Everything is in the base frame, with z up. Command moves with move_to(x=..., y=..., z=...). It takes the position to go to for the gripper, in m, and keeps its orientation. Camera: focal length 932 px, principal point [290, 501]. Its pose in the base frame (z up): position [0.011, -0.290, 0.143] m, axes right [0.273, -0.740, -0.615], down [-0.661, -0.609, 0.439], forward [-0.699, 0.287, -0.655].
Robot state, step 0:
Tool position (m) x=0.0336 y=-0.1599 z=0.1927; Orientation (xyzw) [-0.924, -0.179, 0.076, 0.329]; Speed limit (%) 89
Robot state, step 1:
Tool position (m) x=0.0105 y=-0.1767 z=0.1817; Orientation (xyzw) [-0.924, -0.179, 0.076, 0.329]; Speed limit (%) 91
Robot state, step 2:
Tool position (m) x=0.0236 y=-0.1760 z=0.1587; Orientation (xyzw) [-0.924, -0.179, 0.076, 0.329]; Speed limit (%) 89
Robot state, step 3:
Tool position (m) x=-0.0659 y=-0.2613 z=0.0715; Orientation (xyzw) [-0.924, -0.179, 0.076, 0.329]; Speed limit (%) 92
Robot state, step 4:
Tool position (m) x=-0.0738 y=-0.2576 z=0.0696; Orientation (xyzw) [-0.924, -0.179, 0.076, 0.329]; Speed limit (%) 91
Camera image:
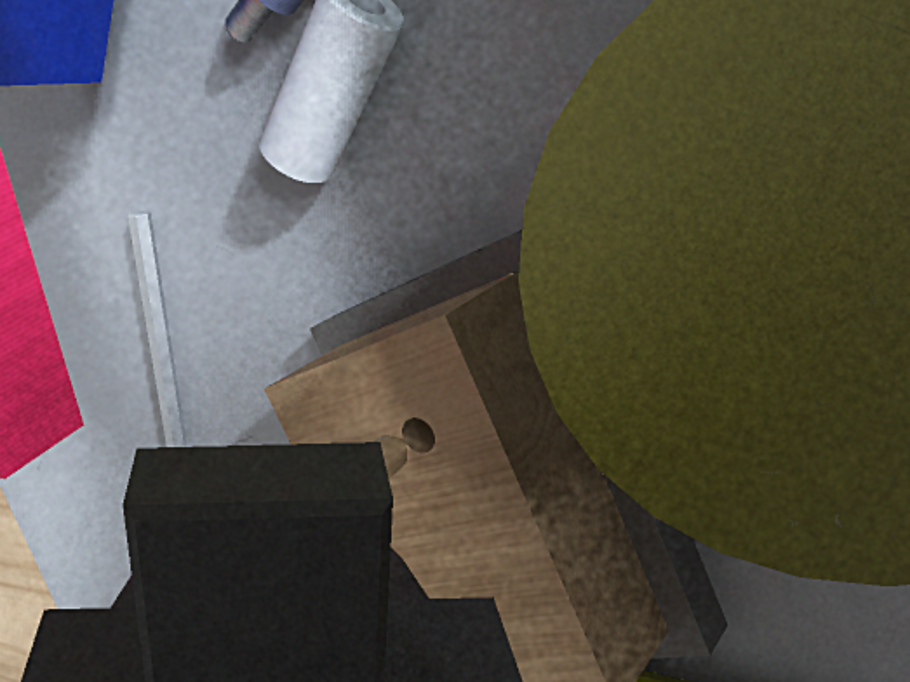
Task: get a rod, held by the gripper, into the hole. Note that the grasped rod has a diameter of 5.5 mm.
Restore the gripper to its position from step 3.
move_to(x=-0.0659, y=-0.2613, z=0.0715)
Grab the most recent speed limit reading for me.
91%
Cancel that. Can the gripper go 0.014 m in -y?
move_to(x=-0.0738, y=-0.2716, z=0.0696)
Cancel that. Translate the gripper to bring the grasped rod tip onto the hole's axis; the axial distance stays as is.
move_to(x=-0.0769, y=-0.2571, z=0.0696)
